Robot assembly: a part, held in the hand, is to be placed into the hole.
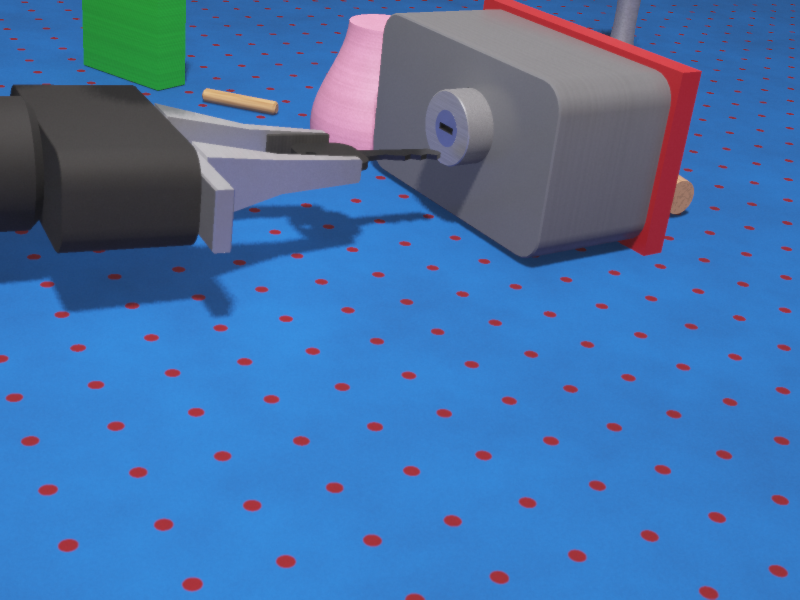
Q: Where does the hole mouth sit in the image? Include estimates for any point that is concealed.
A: (446, 128)
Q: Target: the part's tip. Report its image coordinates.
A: (439, 154)
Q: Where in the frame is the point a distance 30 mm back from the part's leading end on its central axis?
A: (368, 156)
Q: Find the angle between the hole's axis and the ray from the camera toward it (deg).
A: 55°
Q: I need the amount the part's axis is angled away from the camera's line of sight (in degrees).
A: 61°
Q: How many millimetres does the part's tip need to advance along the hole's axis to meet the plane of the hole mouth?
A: 3.7 mm
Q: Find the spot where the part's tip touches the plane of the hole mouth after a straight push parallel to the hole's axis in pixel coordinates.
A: (446, 153)
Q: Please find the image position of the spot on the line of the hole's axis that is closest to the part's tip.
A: (438, 129)
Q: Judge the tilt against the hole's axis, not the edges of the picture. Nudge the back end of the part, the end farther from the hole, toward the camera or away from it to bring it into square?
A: Toward the camera
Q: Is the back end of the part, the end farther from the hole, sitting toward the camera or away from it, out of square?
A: Away from it
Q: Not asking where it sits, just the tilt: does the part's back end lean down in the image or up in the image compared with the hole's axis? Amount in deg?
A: Up, 5°
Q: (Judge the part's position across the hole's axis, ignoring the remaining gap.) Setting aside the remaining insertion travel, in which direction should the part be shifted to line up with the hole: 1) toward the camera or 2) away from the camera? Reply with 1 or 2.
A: 1
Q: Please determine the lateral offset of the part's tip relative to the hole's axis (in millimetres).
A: 9.5 mm
